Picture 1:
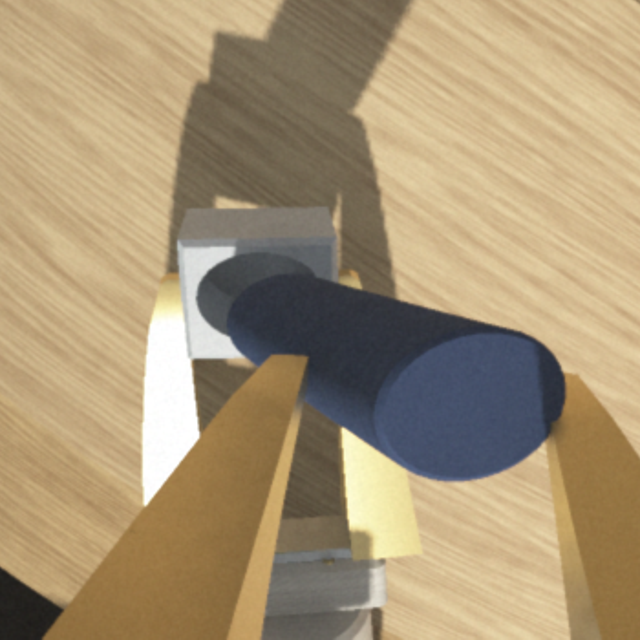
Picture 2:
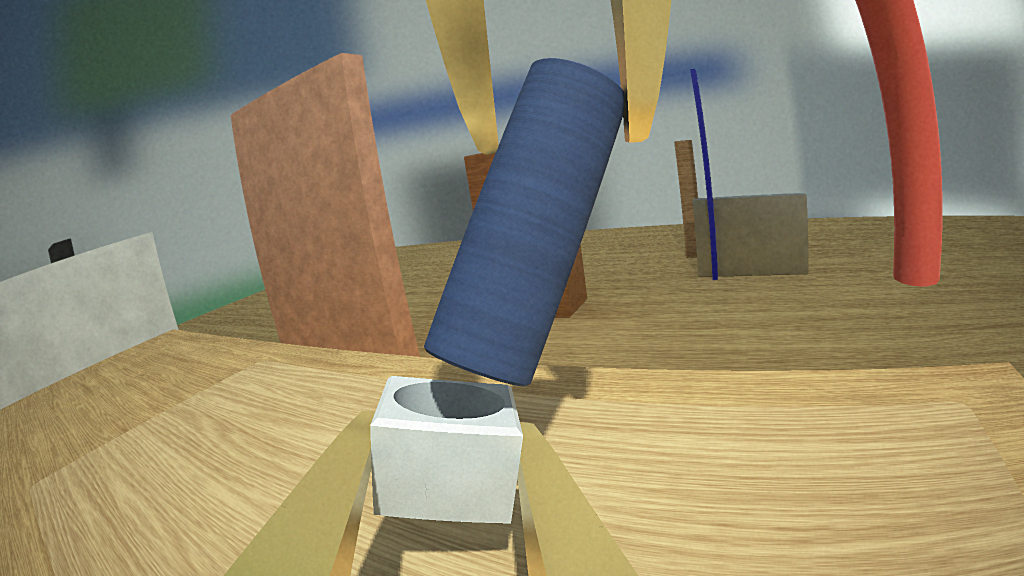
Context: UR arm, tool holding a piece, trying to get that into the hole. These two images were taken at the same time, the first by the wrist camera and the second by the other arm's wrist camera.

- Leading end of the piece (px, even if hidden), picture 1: [290, 321]
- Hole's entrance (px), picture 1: [260, 298]
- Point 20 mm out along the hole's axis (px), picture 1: [261, 321]
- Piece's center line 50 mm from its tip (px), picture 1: [348, 348]
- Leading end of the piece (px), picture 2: [476, 368]
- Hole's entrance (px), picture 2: [449, 399]
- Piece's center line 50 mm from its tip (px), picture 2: [523, 237]
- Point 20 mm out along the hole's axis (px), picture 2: [452, 349]
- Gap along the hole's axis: 14.3 mm
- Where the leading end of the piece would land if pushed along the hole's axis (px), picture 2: [473, 403]
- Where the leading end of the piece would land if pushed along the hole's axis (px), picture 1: [288, 304]
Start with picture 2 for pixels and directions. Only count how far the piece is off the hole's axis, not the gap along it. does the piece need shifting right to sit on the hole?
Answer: no
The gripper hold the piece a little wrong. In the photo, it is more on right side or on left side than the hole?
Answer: Right side
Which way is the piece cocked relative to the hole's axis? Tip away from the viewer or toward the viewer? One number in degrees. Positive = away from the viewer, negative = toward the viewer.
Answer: -13
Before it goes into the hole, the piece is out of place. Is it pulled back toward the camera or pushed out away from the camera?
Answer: Pulled back
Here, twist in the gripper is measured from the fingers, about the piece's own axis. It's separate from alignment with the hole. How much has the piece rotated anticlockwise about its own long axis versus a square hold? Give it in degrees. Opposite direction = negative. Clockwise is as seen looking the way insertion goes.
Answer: 6
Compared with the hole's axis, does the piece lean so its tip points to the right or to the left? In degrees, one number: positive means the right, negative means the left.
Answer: -15
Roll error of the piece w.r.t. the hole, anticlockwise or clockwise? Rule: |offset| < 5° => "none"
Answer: none
